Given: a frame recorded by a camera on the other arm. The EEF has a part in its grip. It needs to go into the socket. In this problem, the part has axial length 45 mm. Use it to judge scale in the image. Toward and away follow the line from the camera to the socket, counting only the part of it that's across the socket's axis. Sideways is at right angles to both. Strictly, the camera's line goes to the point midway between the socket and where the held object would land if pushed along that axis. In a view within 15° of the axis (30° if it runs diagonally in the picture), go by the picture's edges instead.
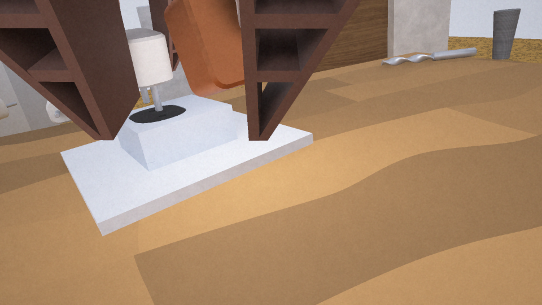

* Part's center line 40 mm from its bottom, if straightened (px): (135, 42)
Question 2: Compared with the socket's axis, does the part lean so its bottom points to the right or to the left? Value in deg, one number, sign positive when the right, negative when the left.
-2
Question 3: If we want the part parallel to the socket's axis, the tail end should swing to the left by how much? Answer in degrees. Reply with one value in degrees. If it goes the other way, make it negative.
2
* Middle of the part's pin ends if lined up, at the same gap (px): (155, 108)
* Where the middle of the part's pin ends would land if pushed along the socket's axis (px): (154, 111)
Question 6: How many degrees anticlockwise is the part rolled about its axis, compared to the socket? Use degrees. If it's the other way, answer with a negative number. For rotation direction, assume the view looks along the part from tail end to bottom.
3
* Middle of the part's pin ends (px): (153, 106)
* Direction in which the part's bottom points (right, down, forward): [0.05, 0.86, 0.51]
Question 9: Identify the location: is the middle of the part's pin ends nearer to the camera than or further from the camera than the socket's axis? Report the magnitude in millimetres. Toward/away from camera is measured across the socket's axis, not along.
Can't tell exactly from this view: somewhere between 1.0 mm nearer and 11.0 mm further. A closer look or another angle would help.
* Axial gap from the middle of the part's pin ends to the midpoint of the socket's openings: 3.5 mm
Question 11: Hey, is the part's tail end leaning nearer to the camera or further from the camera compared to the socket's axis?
Nearer
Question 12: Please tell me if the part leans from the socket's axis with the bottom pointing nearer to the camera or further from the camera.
Further
